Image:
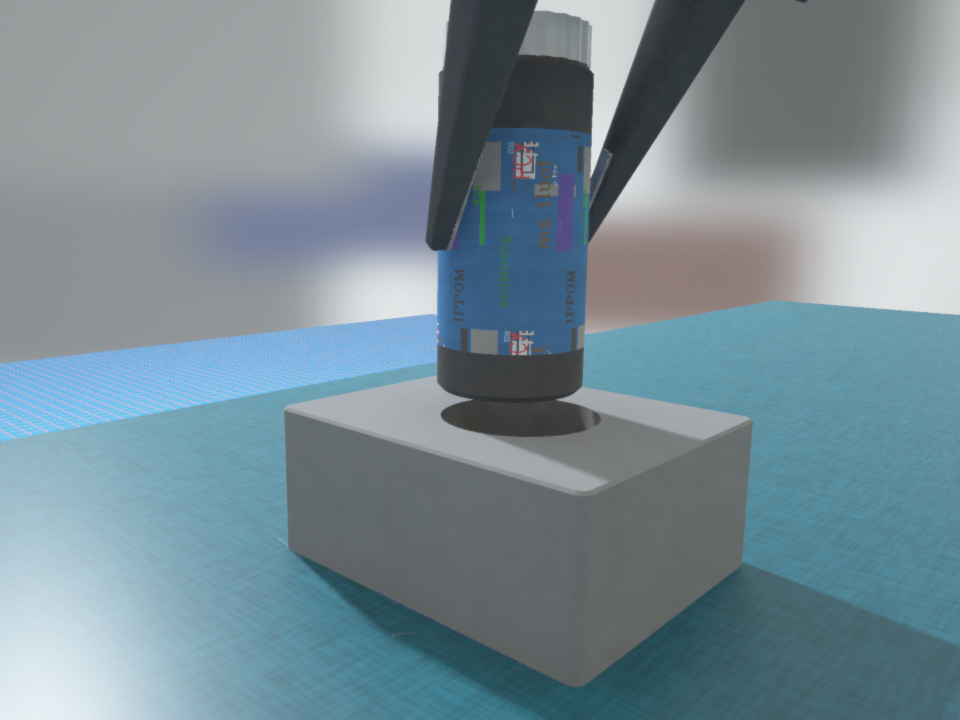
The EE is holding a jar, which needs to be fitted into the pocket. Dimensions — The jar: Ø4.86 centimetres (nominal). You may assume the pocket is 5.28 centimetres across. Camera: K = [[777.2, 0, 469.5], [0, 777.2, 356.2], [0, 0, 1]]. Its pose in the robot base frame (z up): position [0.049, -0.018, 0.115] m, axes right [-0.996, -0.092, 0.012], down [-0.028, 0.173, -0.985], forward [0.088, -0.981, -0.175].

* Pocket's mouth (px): [520, 415]
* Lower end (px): [509, 387]
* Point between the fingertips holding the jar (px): [510, 246]
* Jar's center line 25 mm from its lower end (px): [510, 313]
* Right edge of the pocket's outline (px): [600, 417]
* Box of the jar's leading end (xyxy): [443, 374, 576, 402]
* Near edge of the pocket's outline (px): [520, 436]
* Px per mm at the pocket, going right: 3.0
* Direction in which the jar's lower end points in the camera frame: [-0.01, 0.98, 0.17]
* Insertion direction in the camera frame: [-0.01, 0.98, 0.17]
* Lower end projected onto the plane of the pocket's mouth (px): [508, 411]
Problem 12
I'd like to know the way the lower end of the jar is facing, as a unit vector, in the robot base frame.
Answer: [0.00, 0.00, -1.00]
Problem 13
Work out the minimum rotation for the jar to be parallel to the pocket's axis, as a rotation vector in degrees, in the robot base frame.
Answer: [0, 0, 0]
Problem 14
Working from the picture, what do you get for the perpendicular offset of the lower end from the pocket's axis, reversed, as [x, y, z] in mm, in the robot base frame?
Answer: [-4.0, 4.7, 0.0]
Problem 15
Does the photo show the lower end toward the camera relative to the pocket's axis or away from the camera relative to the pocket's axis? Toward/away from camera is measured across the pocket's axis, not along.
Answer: Away
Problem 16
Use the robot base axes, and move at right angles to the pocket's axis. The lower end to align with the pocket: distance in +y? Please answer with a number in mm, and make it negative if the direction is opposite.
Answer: 4.7
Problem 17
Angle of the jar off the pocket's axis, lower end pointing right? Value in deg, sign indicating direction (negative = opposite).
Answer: 0
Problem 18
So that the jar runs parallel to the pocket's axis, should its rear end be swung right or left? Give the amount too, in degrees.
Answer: 0 degrees
